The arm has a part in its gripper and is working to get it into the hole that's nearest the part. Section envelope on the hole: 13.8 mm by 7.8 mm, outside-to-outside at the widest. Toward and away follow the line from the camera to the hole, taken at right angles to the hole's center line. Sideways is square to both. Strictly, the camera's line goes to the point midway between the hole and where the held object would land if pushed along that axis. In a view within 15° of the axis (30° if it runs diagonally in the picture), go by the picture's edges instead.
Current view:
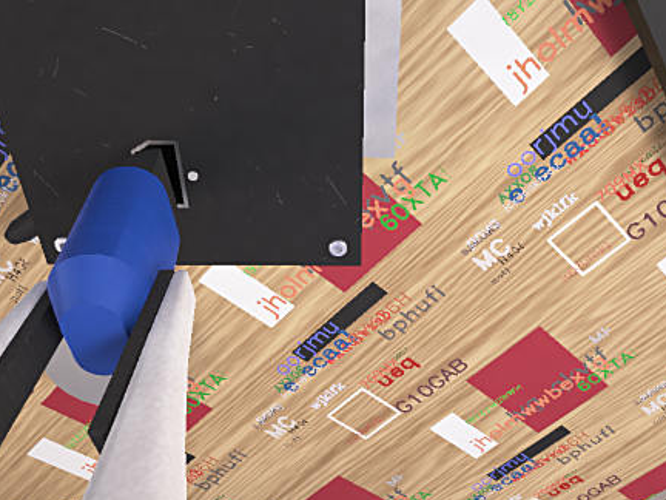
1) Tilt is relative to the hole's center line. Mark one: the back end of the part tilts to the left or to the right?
right

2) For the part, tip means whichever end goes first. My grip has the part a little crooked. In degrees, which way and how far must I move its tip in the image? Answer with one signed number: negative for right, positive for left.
-7°

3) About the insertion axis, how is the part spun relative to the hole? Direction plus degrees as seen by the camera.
CCW 6°

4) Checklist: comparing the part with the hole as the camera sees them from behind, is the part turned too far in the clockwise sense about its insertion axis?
No

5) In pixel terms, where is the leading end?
(150, 181)

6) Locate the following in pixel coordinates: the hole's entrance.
(160, 174)

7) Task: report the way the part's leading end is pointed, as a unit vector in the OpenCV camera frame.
[-0.25, -0.53, 0.81]

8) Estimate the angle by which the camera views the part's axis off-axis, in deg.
26

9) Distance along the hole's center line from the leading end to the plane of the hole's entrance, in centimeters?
0.32 cm

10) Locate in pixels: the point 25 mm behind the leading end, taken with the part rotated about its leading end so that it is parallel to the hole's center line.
(106, 244)

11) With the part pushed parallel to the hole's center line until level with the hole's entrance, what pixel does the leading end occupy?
(154, 174)

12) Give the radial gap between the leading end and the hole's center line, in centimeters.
0.11
